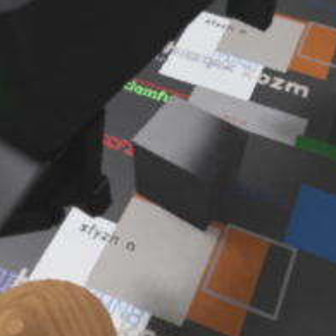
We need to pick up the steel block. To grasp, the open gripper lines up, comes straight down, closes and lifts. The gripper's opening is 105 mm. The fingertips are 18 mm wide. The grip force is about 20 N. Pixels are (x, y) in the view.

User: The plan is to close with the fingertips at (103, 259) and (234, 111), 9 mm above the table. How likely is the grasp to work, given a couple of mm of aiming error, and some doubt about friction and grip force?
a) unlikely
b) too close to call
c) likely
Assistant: c
